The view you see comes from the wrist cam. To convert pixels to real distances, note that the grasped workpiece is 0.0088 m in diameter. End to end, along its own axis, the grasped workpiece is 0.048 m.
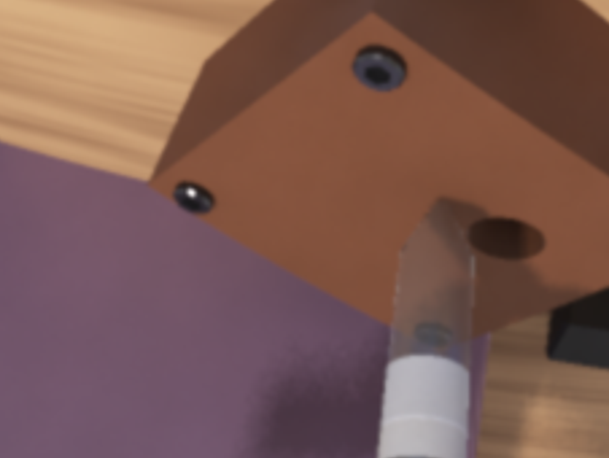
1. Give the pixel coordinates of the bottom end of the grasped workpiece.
(441, 207)
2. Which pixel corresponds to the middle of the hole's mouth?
(505, 239)
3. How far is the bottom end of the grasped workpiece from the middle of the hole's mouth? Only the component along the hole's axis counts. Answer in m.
0.0014 m
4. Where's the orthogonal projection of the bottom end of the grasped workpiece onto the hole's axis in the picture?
(504, 248)
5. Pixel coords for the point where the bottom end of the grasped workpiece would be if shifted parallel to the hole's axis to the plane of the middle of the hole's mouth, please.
(443, 198)
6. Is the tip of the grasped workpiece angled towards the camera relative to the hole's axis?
no
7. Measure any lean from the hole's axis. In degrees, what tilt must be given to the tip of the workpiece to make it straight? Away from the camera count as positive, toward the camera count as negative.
-4°
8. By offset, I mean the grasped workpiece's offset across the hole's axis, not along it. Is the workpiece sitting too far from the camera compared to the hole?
No
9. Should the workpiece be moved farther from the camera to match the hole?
Yes
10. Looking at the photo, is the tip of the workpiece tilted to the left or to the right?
To the left.
